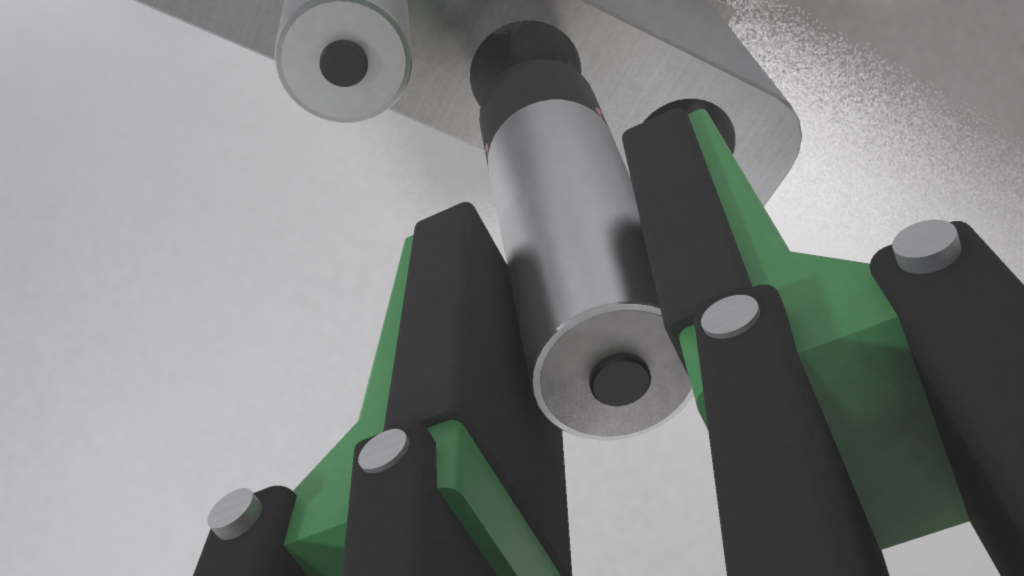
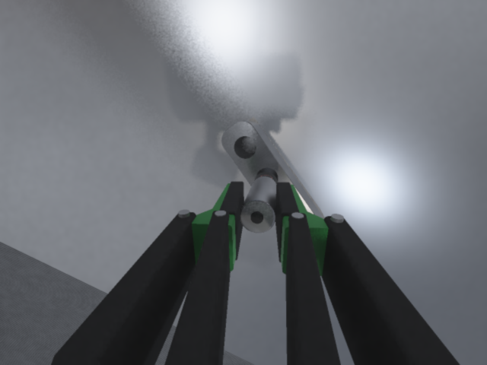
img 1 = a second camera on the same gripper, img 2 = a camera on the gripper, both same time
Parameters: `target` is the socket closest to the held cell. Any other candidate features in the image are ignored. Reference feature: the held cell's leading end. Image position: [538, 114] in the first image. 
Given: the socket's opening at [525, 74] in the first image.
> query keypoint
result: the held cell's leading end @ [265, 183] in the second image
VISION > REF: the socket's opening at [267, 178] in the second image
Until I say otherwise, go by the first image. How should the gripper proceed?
It's lined up and straight, so slide it straight in.
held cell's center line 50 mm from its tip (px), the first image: [593, 295]
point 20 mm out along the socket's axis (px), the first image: [541, 126]
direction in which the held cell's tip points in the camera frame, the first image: [-0.10, -0.55, 0.83]
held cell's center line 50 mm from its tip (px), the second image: [259, 206]
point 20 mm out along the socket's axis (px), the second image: [265, 184]
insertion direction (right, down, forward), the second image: [0.16, -0.25, 0.95]
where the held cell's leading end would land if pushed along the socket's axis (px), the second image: [267, 178]
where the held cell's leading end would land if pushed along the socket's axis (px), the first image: [525, 75]
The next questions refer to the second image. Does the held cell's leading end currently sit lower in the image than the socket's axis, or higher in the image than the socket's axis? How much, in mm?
0 mm
